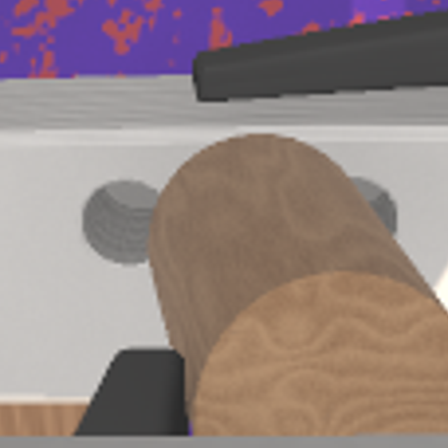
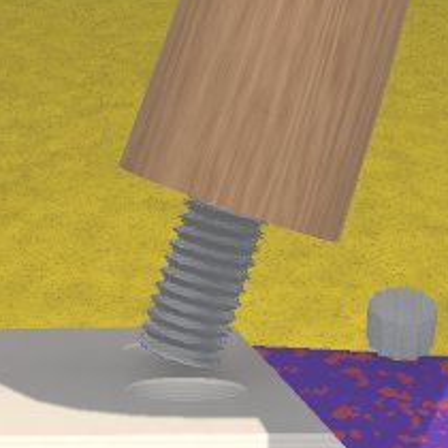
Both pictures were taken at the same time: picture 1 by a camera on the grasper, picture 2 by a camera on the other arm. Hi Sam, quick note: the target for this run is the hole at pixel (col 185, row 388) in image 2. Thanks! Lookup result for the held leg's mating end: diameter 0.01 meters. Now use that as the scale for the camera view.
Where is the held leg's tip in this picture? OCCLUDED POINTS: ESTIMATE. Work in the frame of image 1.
x=252, y=229
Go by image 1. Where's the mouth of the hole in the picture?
x=351, y=222
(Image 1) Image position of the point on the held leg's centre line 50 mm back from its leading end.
x=278, y=283
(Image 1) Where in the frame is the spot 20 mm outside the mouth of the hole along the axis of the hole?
x=353, y=295
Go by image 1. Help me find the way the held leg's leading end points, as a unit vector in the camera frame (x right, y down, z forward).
[-0.05, -0.18, 0.98]
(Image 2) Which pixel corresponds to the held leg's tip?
x=177, y=353
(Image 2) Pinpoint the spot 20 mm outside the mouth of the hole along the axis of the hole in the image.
x=185, y=185
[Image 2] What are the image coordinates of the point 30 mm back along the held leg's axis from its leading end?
x=264, y=96
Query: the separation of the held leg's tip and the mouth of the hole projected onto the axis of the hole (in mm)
2 mm
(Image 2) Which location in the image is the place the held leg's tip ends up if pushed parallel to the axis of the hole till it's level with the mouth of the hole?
x=177, y=367
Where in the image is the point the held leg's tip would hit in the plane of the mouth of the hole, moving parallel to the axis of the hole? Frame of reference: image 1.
x=252, y=223
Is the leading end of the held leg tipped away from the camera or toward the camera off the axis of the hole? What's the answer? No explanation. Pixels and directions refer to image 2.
away
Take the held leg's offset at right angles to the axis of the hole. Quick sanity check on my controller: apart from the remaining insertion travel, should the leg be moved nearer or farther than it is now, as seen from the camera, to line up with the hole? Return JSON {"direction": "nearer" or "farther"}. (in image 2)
{"direction": "nearer"}
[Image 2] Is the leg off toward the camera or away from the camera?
away from the camera
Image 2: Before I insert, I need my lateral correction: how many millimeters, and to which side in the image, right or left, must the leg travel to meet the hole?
1 mm, right
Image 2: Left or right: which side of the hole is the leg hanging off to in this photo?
left
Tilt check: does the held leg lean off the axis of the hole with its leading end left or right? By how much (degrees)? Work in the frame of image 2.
left, 19°
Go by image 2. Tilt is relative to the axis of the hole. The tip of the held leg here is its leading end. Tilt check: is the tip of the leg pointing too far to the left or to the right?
left
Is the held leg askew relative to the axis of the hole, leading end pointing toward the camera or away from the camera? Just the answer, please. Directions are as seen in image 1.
away
